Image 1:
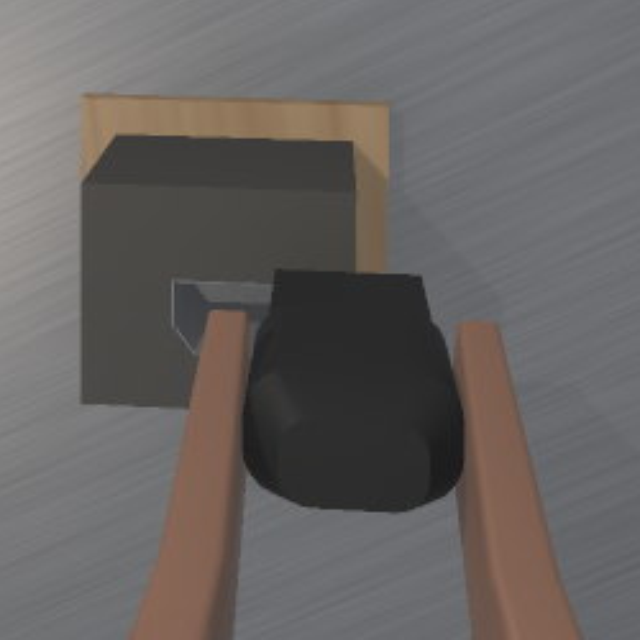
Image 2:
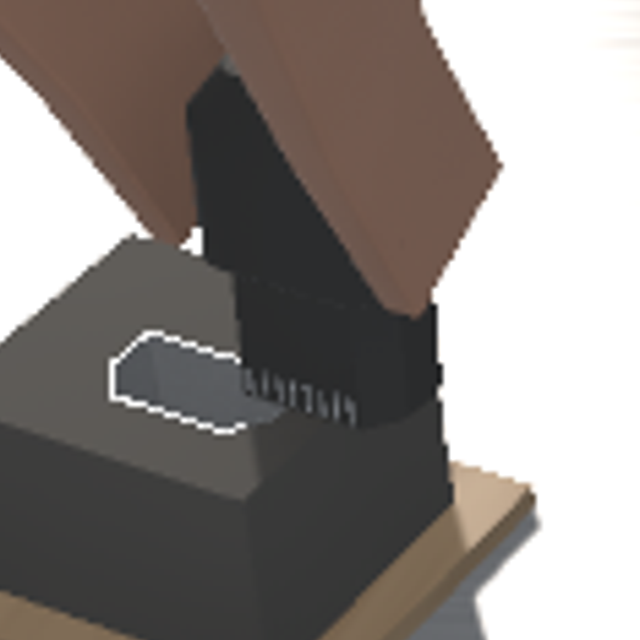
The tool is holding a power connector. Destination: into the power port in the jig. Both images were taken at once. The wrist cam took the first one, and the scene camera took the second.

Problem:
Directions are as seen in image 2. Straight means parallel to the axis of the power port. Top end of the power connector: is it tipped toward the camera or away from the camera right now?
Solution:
away
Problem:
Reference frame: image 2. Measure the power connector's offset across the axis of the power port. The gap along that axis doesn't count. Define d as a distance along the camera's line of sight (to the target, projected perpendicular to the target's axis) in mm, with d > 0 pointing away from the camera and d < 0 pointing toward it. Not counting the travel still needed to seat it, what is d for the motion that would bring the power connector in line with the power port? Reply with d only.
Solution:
8
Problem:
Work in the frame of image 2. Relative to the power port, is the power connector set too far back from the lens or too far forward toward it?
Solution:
Too far forward toward the lens, 8 mm.
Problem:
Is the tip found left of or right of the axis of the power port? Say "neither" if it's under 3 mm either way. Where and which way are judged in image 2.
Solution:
Right
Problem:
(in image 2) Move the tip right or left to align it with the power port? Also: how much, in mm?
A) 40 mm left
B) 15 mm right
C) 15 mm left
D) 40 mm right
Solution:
C
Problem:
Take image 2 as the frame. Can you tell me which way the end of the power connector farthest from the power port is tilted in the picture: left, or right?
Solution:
Right
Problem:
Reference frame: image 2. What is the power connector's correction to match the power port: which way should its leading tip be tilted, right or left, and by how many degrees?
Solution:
Right, 2 degrees
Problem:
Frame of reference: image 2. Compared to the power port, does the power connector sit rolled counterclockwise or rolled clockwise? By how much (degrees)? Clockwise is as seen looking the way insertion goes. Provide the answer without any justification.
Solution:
0°
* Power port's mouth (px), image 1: (245, 319)
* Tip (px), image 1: (347, 307)
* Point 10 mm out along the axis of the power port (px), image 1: (239, 353)
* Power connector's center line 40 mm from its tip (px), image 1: (353, 458)
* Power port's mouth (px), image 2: (198, 385)
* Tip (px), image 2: (332, 388)
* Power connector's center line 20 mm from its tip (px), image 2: (316, 234)
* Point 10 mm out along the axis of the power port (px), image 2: (187, 312)
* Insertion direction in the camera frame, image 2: [0.08, 0.91, 0.40]
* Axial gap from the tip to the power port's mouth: 2 mm
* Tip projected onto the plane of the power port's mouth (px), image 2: (334, 403)
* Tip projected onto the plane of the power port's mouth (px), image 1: (347, 301)
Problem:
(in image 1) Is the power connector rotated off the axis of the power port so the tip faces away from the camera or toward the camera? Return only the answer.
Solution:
Away
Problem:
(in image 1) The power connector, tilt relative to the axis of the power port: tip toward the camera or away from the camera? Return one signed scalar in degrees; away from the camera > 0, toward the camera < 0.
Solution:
3
